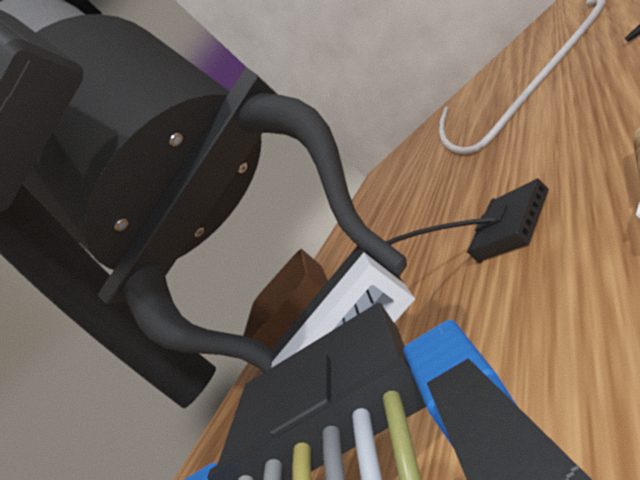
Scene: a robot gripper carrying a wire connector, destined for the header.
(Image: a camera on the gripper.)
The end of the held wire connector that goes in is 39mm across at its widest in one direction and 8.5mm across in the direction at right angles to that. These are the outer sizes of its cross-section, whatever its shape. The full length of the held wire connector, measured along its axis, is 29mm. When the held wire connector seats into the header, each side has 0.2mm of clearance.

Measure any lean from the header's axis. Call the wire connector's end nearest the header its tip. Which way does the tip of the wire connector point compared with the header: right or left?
Right
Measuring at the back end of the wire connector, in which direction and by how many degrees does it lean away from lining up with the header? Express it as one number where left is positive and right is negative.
+3.1°
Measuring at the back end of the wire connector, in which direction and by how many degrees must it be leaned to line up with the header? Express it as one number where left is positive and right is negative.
-3.1°
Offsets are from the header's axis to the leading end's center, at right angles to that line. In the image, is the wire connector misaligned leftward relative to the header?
Yes
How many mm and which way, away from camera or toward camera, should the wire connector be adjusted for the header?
8.6 mm away from the camera.
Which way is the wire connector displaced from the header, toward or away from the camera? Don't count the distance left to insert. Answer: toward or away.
toward
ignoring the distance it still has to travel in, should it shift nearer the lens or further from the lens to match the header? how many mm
further from the lens, 8.6 mm
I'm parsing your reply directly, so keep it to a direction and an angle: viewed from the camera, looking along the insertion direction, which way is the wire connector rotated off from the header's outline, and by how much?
clockwise 17.6°
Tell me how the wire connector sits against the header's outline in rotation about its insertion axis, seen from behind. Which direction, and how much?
Clockwise, 17.6 degrees
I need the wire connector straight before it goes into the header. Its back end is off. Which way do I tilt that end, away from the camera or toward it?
Away from the camera.
